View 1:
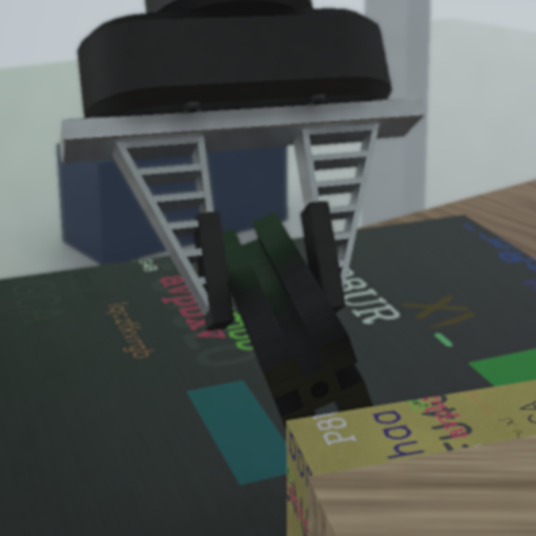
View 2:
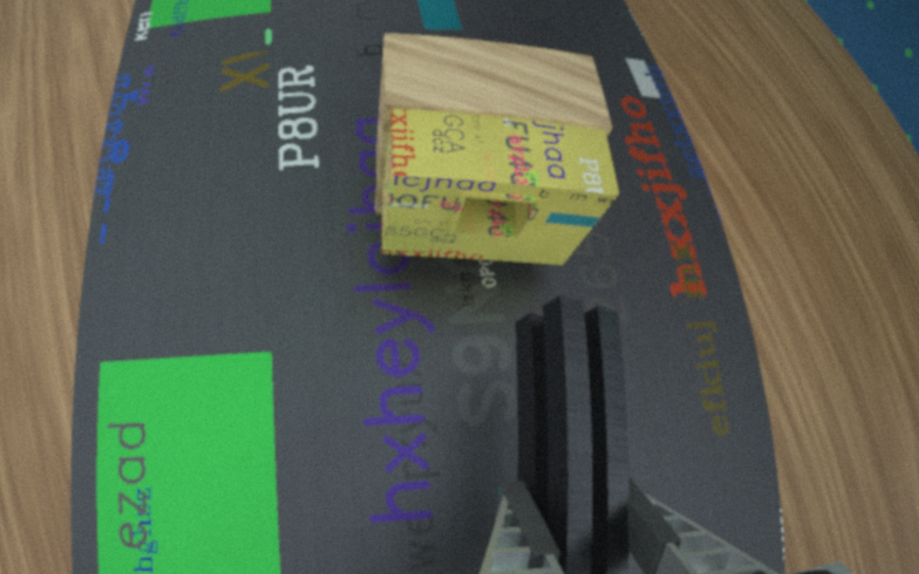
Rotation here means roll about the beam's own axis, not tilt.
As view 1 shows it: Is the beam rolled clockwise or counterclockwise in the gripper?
counterclockwise

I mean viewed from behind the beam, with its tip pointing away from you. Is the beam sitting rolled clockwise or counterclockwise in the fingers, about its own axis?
clockwise
